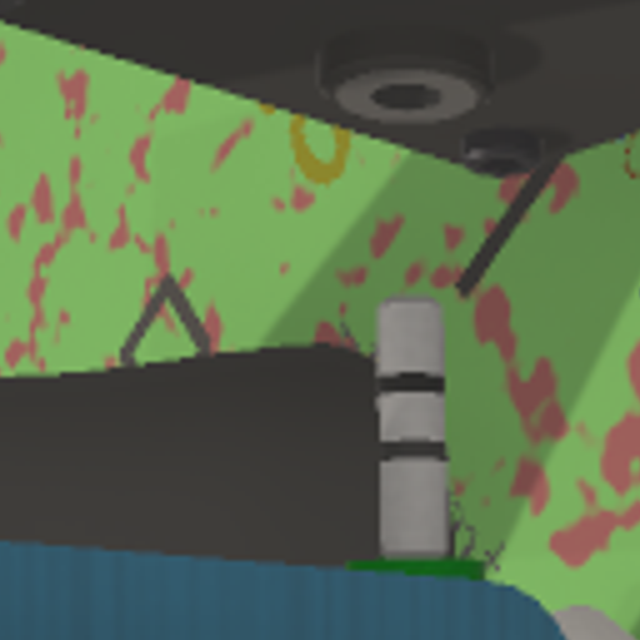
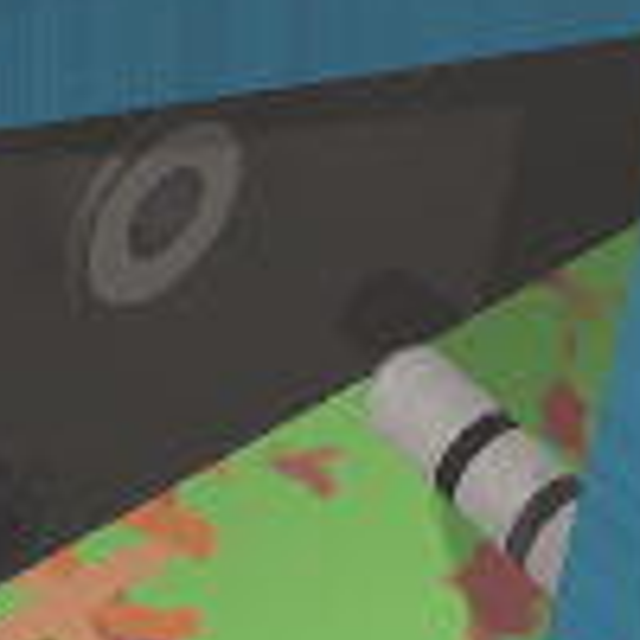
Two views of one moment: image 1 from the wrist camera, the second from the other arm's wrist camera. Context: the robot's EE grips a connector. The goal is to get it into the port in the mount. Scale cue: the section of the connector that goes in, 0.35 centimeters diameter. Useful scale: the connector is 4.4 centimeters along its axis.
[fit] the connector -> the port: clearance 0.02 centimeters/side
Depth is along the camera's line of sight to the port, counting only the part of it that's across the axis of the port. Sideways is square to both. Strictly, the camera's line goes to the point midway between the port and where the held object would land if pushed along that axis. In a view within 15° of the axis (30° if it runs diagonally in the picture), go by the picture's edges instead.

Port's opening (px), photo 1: (407, 96)
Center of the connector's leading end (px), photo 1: (410, 298)
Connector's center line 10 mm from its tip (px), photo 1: (413, 487)
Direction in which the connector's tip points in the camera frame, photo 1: [-0.02, -1.00, -0.01]
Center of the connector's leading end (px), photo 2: (390, 377)
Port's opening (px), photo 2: (165, 212)
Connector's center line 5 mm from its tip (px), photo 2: (489, 467)
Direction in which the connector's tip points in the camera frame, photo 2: [-0.62, -0.51, 0.59]
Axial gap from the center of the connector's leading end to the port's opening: 11 mm
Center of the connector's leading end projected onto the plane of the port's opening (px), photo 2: (165, 212)
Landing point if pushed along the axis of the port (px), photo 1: (407, 96)

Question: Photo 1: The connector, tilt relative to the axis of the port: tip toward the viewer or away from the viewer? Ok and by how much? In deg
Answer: Toward, 5°

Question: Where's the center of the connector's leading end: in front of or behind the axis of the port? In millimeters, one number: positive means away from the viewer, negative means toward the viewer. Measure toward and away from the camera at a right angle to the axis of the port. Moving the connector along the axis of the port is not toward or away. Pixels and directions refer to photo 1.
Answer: 0
